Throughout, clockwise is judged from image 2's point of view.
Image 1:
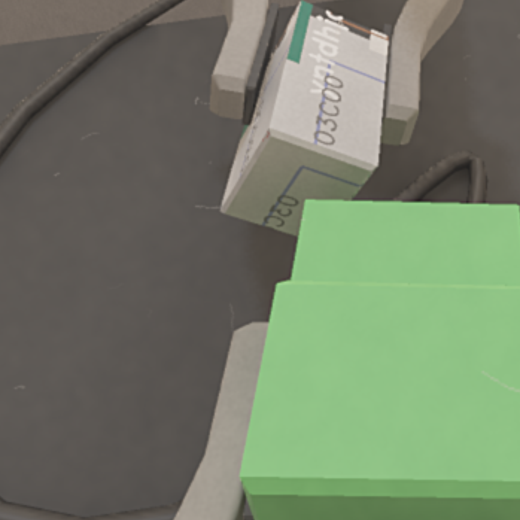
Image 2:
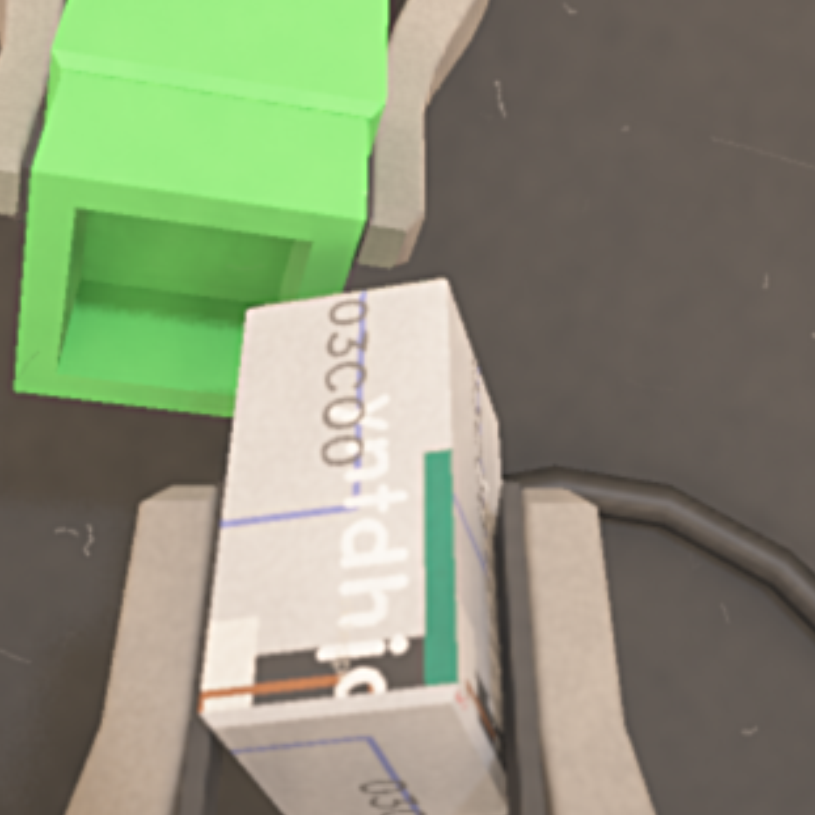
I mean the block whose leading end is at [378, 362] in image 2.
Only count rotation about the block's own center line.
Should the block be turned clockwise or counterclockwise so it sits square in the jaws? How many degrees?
15 degrees clockwise
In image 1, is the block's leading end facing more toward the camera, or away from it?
toward
